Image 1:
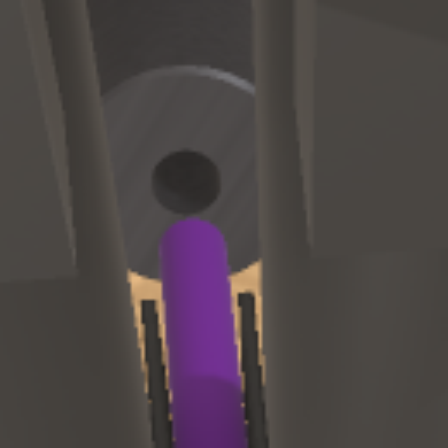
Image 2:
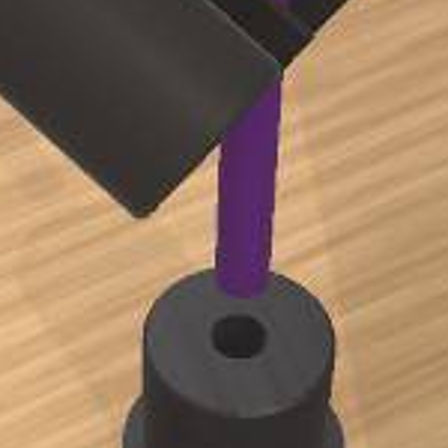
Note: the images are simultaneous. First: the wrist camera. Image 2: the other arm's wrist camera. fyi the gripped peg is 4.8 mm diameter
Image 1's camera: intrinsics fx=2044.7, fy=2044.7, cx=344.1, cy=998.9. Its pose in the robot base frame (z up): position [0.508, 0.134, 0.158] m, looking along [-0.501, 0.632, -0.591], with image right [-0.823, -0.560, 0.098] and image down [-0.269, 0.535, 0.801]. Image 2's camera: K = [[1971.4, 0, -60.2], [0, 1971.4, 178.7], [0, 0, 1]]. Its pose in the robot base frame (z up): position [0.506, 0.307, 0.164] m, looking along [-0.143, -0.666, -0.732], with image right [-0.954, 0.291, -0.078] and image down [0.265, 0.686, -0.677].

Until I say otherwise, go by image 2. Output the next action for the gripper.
It's lined up and straight, so slide it straight in.

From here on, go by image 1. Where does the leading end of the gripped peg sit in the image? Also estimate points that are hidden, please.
x=192, y=247

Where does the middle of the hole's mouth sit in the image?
x=186, y=183

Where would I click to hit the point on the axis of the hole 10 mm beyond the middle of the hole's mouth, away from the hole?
x=193, y=262

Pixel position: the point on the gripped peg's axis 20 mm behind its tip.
x=208, y=423

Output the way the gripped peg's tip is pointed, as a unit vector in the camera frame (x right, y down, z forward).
[-0.10, -0.80, 0.59]

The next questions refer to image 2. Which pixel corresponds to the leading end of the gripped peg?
x=241, y=279

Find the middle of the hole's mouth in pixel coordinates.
x=238, y=336

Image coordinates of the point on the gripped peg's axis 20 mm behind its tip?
x=250, y=122

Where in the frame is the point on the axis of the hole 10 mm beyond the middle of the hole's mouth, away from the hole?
x=242, y=266

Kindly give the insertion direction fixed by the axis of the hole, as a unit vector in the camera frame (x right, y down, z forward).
[0.08, 0.68, 0.73]

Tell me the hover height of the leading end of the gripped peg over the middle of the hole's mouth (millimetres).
8 mm

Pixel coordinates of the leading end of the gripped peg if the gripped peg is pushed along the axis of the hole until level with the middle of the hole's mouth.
x=238, y=336

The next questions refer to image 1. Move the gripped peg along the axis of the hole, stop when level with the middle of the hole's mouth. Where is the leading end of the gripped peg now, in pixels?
x=186, y=183
